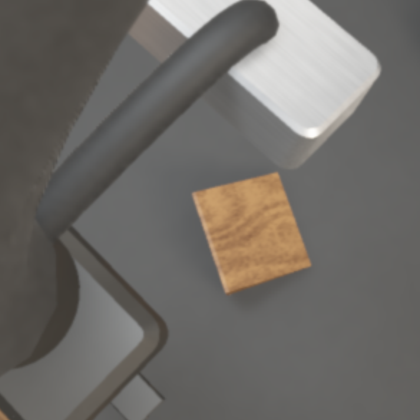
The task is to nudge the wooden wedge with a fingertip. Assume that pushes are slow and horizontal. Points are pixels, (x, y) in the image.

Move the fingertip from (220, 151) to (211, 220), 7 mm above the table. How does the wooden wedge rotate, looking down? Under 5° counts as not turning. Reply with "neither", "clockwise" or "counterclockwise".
counterclockwise
